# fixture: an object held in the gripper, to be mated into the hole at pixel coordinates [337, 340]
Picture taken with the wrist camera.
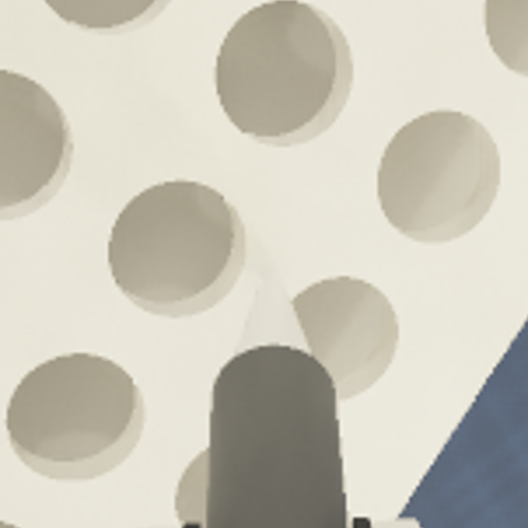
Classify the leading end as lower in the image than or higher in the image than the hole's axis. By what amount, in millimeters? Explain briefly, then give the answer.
Leading end at (270, 273), hole at (337, 340)
Gap along the axis ≈ 0.5 mm
Pushed straight in, it lands at (269, 272)
Its miss has a component of 74.7 px toward the top of the picture
Scale that way ≈ 7.74 px/mm
Offset = 74.7 / 7.74 = 9.7 mm
Answer: 9.7 mm higher
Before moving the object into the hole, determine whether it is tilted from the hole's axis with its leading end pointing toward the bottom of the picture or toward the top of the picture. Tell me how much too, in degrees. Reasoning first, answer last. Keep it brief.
Leading end at (270, 273)
30 mm back along its center line: (274, 408)
If it were straight, that would be at (353, 354)
The difference has a component of 49.7 px toward the bottom of the picture
At about 9.13 px/mm, that's 49.7 / 9.13 = 5.4 mm
Its rear end leans asin(5.4 / 30) = 10° that way, so its leading end points toward the top of the picture
Answer: 10° up
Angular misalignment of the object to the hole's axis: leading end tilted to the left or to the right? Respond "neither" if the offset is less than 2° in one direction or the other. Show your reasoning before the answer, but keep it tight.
Leading end at (270, 273)
30 mm back along its center line: (274, 408)
If it were straight, that would be at (353, 354)
The difference has a component of 75.7 px to the left
At about 9.41 px/mm, that's 75.7 / 9.41 = 8.0 mm
Its rear end leans asin(8.0 / 30) = 15° that way, so its leading end points to the right
Answer: right
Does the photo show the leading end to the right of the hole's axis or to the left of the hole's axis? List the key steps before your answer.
Leading end at (270, 273), hole at (337, 340)
Gap along the axis ≈ 0.5 mm
Pushed straight in, it lands at (269, 272)
Its miss has a component of 66.5 px to the left
Scale that way ≈ 7.8 px/mm
Offset = 66.5 / 7.8 = 8.5 mm
Answer: left
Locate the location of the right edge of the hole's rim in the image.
(398, 332)
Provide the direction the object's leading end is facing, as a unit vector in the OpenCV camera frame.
[-0.07, -0.55, 0.83]
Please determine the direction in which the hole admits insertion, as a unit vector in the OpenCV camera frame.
[-0.34, -0.37, 0.86]
